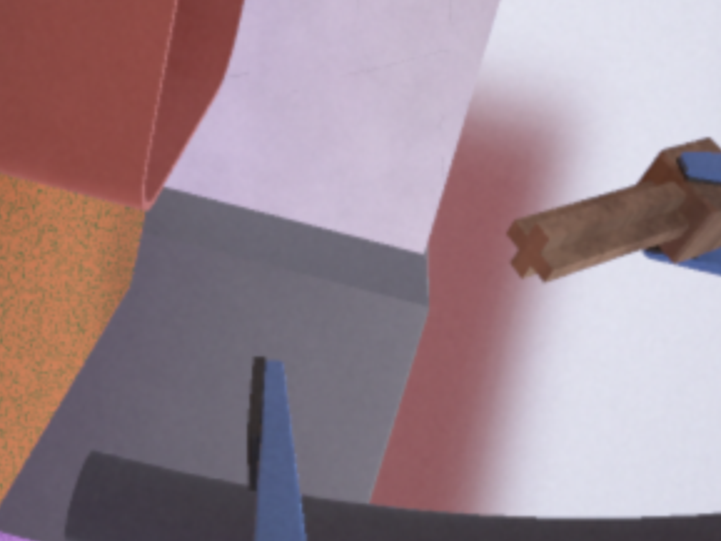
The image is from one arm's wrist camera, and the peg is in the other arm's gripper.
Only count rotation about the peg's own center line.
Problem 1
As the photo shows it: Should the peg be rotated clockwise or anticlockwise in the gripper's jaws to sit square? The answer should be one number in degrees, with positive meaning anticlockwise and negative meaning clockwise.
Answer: +9
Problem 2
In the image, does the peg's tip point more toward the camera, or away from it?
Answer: toward
